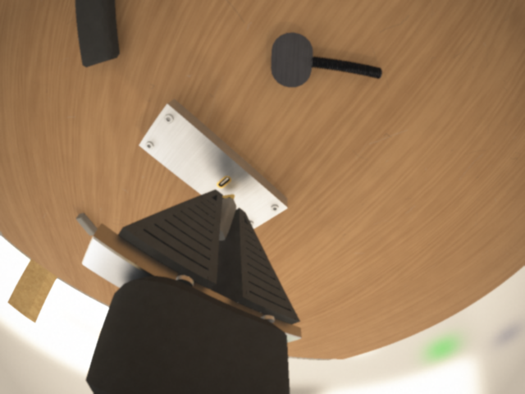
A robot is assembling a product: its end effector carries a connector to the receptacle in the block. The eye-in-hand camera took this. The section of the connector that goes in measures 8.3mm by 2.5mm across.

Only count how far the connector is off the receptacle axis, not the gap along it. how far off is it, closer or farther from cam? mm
farther, 7 mm
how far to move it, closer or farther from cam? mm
closer, 7 mm
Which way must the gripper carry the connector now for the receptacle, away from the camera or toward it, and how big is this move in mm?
Toward the camera, 7 mm.
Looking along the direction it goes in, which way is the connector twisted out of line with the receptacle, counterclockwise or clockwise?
It's twisted 28° clockwise out of line.
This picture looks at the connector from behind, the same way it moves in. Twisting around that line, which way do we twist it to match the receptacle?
Counterclockwise.
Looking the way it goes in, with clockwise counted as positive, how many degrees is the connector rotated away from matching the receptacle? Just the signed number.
+28
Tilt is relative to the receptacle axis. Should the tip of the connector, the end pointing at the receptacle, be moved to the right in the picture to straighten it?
No
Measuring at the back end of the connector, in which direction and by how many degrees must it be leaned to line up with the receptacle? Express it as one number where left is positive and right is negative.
-4°
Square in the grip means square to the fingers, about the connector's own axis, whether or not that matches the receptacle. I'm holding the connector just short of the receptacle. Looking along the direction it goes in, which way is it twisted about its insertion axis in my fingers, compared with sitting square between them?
Clockwise
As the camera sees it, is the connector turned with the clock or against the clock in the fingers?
with
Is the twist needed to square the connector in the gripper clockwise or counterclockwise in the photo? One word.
counterclockwise
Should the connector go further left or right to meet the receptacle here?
left
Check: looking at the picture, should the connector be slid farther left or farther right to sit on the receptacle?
Farther left
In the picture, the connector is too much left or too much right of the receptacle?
Too much right
